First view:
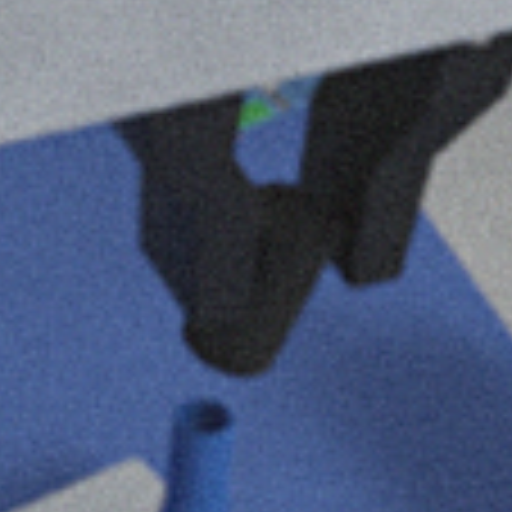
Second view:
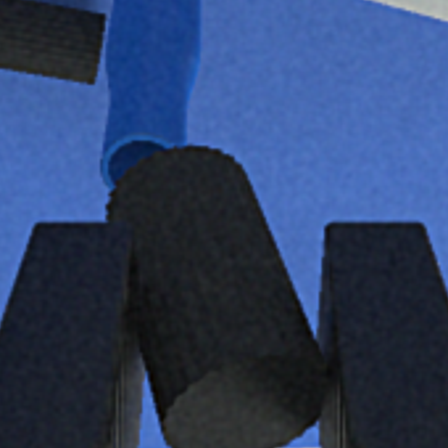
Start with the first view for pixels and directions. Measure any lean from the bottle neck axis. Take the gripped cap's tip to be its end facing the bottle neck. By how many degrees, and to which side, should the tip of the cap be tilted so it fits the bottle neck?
17° to the right
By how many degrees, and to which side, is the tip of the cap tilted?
17° to the left
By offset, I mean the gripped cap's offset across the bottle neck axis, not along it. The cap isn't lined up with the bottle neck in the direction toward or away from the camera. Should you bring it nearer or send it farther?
Nearer
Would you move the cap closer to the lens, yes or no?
Yes
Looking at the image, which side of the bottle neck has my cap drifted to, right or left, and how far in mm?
Right, 2.4 mm
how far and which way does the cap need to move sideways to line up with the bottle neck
2.4 mm left
